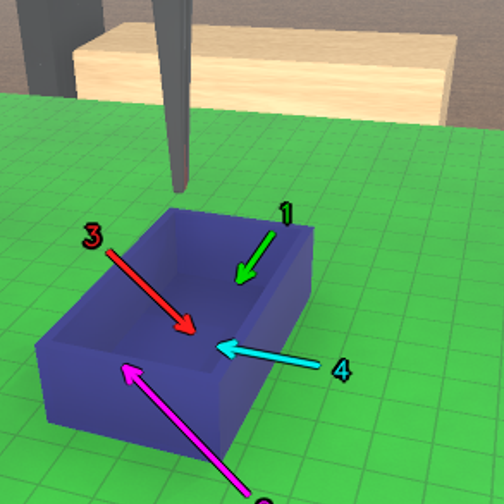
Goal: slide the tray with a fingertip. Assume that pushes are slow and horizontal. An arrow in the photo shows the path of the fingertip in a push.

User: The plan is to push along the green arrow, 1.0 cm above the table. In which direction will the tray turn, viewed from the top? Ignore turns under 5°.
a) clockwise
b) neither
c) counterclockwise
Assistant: b
